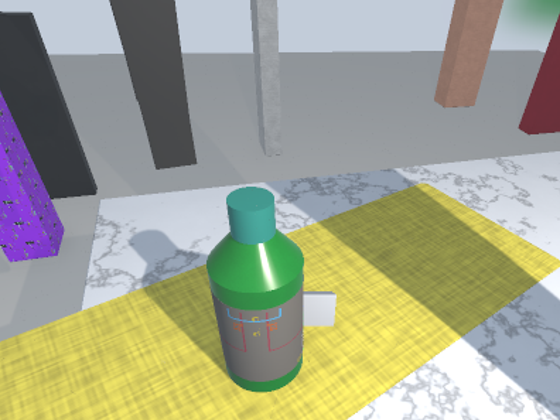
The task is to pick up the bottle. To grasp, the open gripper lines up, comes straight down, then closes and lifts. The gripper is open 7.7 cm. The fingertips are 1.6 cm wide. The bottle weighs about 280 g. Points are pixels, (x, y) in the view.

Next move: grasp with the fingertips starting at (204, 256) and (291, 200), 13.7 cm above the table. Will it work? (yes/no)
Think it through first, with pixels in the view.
Way in: clear.
The fingers overlap it by 2.0 cm from their tips.
Width at the pads: 2.7 cm
Once gripped, the pads press on it head-on.
Weight: about 280 g
Center of mass: (260, 306), 0.1 cm horizontally from the middle of where it's gripped
The pads can hold that.
Answer: yes
